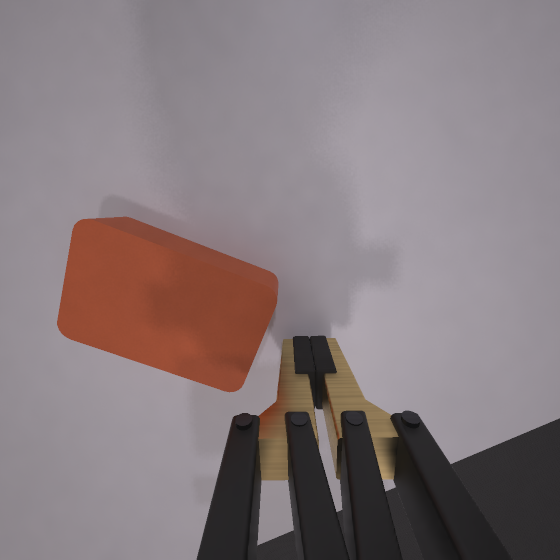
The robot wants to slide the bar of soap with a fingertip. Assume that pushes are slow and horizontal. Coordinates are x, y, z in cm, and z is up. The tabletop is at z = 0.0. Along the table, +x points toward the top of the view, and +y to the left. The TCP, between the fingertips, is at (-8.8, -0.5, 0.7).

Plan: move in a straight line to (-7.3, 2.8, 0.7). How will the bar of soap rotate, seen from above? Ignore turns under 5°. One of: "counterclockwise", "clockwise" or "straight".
straight

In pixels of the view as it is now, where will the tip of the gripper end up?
(238, 322)

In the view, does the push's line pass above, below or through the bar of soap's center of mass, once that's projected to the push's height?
Through it

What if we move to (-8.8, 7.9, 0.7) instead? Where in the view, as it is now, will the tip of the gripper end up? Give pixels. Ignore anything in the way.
(131, 351)
